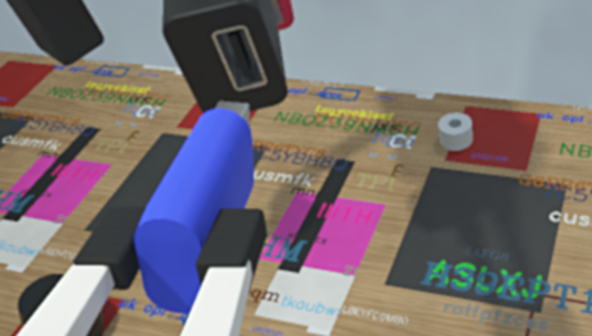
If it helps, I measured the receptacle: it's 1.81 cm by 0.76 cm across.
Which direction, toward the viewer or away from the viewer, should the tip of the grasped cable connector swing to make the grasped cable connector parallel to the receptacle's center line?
toward
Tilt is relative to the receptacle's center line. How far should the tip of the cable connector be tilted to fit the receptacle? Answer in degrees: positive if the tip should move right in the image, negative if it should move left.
-15°
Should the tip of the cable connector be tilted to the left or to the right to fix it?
The tip should be tilted to the left.
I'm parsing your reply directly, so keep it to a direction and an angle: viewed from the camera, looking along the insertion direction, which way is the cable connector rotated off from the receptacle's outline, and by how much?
clockwise 14°
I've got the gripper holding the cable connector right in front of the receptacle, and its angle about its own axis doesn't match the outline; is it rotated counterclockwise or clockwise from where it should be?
It's rotated 14° clockwise from where it should be.
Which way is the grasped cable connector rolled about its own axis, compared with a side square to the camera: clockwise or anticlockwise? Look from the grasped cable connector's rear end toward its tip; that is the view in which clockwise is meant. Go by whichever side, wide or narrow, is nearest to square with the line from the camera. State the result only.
anticlockwise
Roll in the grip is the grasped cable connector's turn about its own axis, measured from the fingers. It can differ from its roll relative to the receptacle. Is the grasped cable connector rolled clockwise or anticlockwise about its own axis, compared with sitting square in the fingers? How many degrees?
5° clockwise
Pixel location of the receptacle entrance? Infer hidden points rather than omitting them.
(240, 59)
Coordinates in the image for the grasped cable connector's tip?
(236, 135)
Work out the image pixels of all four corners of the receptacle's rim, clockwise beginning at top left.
(214, 34), (243, 27), (264, 82), (237, 89)
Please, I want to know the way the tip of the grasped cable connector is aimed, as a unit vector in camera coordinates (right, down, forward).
[0.03, -0.58, 0.81]
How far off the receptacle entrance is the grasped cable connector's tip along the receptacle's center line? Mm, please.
28.8 mm
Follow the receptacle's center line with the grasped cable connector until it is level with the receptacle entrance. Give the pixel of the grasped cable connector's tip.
(230, 60)
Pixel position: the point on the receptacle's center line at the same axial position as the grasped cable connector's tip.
(247, 134)
